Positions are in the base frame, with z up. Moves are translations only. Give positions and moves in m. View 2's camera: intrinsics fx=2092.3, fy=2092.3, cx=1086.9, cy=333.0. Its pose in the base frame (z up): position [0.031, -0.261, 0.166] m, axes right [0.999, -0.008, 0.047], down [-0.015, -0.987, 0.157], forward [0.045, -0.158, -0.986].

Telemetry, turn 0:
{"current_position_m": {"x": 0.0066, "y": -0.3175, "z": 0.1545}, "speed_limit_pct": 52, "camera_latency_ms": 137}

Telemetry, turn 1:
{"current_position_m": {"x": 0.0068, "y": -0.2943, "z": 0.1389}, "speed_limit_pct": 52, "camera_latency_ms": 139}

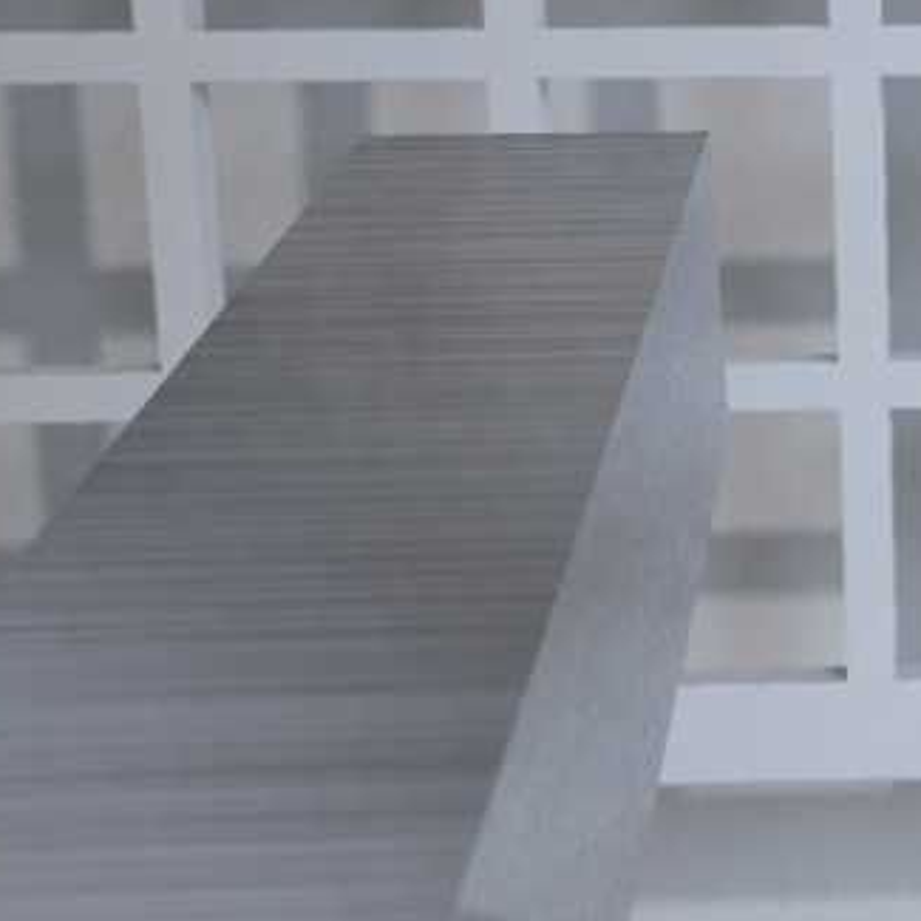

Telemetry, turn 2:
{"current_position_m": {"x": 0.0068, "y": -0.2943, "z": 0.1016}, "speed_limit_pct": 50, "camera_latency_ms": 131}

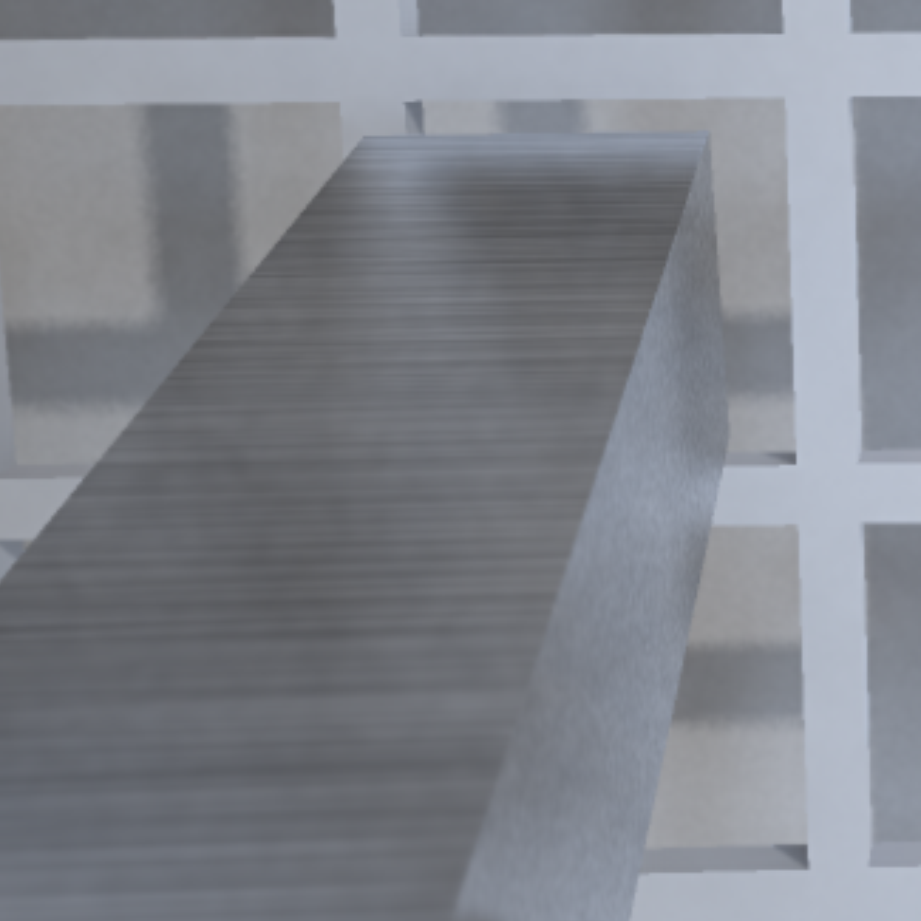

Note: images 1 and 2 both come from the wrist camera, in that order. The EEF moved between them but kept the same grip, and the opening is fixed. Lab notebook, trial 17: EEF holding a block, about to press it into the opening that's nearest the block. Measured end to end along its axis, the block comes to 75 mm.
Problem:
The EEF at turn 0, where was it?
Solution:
{"x": 0.0066, "y": -0.3175, "z": 0.1545}

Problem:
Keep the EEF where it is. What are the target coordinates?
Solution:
{"x": 0.0068, "y": -0.2943, "z": 0.1016}
